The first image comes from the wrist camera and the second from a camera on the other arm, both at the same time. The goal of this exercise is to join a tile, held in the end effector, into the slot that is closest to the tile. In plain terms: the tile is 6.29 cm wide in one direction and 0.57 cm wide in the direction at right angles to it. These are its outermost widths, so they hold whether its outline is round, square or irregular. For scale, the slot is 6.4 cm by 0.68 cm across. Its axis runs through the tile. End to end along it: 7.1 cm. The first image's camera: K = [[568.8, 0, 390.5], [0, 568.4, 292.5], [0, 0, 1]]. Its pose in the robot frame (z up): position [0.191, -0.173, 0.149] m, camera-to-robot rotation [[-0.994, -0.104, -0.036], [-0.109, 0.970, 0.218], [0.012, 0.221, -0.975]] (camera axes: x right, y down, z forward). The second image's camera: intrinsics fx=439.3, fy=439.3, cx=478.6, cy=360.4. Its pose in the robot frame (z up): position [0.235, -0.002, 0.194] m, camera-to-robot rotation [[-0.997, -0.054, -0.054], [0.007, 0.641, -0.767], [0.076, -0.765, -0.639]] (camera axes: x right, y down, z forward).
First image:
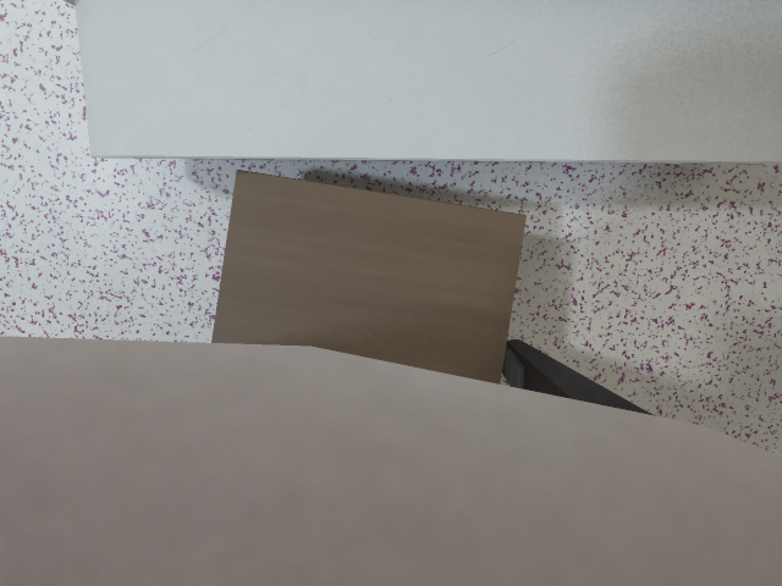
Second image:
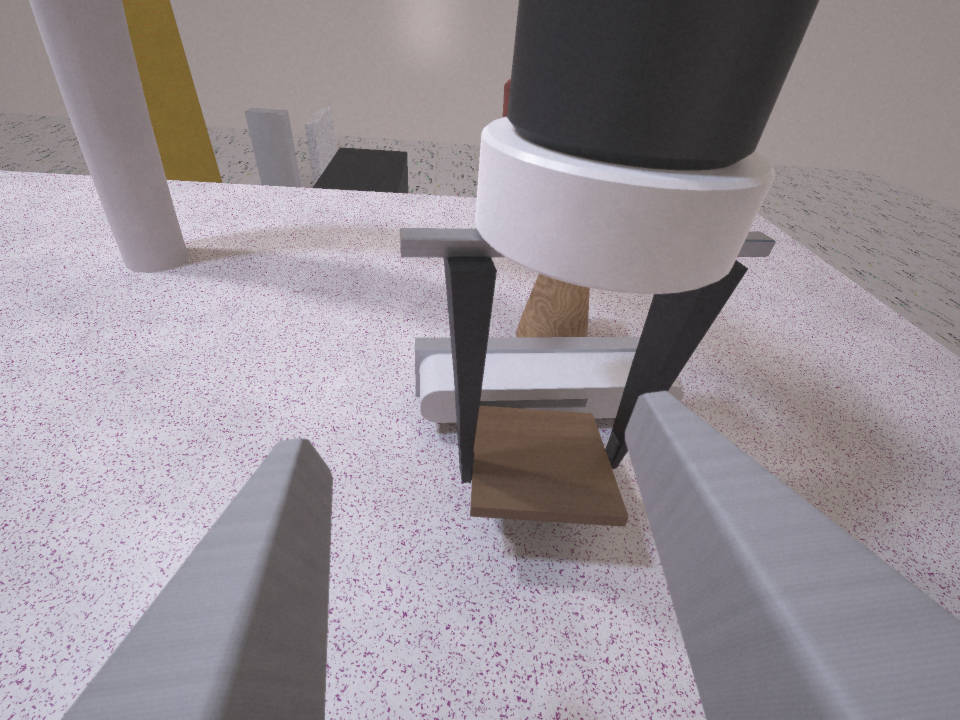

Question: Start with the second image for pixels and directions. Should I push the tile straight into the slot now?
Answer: No. Swing the tile's back end 4° right and 13° away from the camera, pivoting on its leading end. Then slide it straight in.

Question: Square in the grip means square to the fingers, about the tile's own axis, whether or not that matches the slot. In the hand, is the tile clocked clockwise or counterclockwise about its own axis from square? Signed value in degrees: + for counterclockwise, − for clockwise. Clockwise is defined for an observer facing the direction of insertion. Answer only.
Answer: -1
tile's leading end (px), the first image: (382, 194)
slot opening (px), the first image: (382, 160)
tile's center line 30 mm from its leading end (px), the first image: (362, 329)
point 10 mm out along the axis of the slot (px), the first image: (382, 206)
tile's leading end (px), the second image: (533, 413)
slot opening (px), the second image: (531, 404)
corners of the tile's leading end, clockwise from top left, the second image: (476, 405), (592, 413), (590, 421), (475, 413)
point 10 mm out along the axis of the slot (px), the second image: (534, 417)
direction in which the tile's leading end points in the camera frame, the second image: [0.03, -0.48, 0.88]
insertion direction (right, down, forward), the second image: [-0.11, -0.64, 0.76]
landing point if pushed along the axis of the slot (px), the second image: (531, 403)
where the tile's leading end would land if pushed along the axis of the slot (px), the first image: (382, 160)
